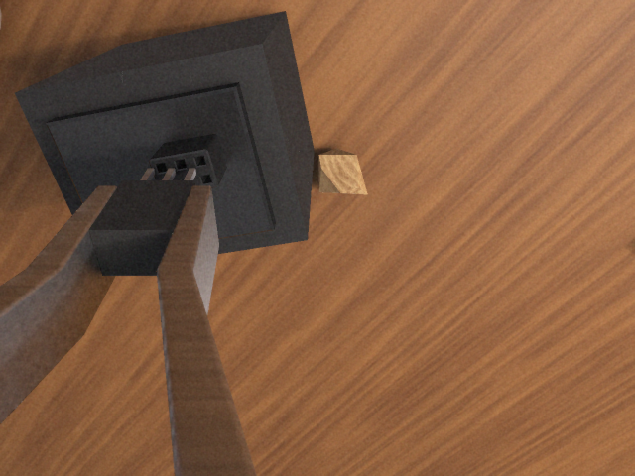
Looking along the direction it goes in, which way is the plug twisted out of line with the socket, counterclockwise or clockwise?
It's twisted 11° clockwise out of line.
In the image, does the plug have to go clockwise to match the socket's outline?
No.
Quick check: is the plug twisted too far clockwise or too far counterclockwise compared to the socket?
clockwise
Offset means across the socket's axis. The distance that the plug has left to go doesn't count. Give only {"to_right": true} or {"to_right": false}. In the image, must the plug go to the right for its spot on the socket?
{"to_right": true}
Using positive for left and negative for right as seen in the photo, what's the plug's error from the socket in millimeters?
+2 mm
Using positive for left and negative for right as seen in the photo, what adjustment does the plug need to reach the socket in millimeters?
-2 mm
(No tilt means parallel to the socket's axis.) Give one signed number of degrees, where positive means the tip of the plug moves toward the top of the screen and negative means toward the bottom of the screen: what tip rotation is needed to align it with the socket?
-5
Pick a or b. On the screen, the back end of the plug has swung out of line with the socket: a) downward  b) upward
a
